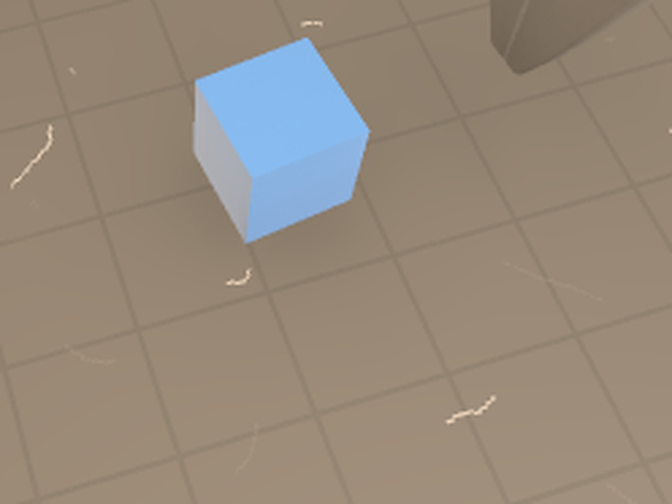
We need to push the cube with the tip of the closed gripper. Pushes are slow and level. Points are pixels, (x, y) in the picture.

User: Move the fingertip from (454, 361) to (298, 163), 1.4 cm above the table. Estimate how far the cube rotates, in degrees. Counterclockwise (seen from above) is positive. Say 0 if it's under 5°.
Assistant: 0
